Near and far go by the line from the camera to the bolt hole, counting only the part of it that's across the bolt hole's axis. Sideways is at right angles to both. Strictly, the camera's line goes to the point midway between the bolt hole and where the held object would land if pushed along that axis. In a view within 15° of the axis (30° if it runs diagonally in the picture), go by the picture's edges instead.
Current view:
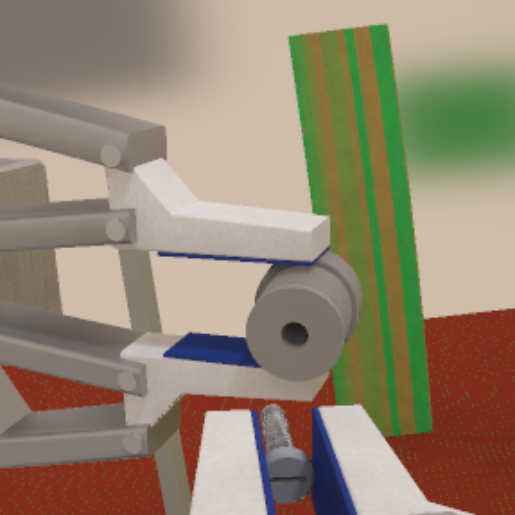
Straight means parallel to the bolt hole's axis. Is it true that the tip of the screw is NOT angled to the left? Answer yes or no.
no
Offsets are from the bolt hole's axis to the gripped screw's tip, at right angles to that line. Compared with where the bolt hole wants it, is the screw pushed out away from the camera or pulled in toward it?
Pushed out
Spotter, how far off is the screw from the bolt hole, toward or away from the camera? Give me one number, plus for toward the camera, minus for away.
-5.2 mm
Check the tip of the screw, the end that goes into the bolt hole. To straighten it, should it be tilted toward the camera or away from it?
Toward the camera
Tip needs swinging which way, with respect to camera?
Toward the camera.
